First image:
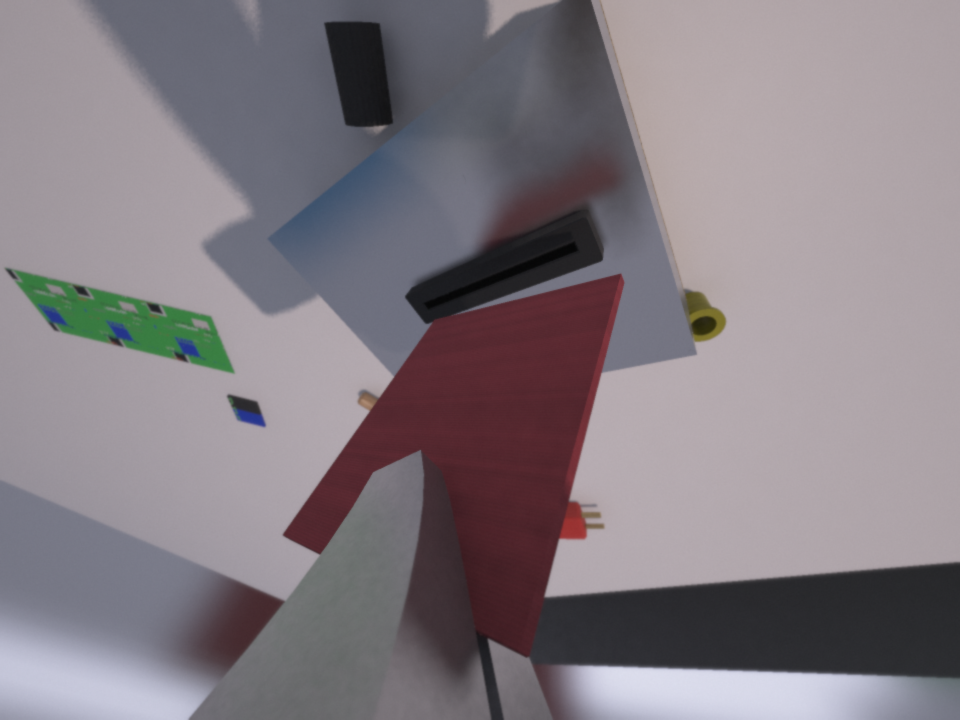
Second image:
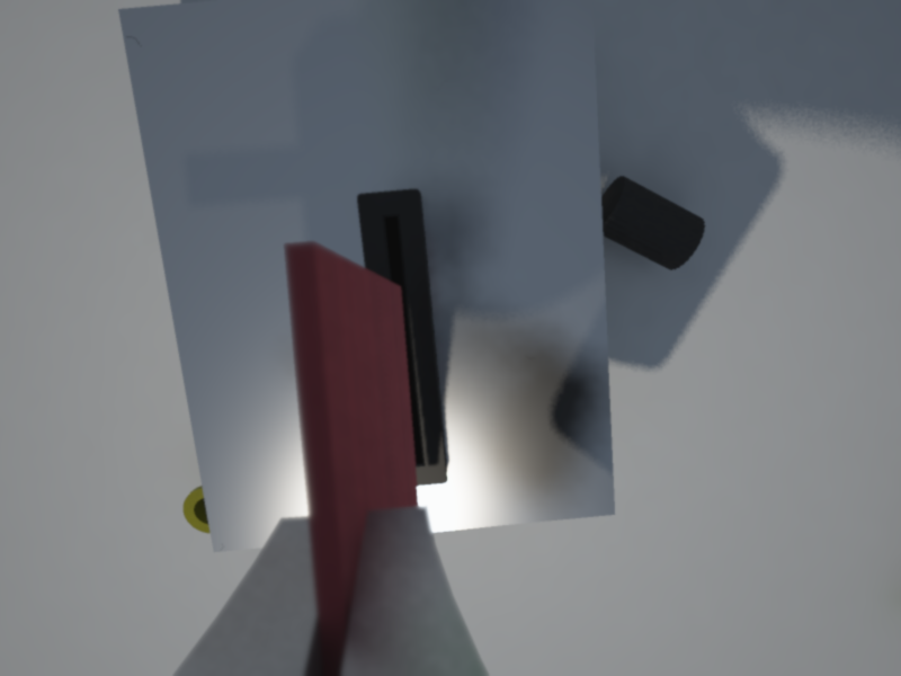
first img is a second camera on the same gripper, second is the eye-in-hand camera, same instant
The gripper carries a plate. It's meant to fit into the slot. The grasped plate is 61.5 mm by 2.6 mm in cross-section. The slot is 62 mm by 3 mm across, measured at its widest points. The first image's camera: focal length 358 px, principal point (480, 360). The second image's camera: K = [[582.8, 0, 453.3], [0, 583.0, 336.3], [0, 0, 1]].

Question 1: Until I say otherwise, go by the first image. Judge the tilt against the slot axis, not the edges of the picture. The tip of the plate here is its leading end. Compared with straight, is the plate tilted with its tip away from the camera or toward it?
It's tilted with its tip toward the camera.
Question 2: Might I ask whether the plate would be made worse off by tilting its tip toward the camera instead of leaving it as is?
Yes
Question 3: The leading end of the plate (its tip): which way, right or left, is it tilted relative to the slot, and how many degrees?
Right, 4°
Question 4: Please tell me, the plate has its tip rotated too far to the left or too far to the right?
Too far to the right.
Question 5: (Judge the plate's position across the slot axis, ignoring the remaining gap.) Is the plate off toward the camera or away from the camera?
toward the camera
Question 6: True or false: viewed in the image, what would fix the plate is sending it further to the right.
False
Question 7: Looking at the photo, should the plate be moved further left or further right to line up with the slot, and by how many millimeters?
Further left, 9.1 mm
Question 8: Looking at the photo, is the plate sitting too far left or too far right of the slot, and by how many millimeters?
Too far right, 9.1 mm
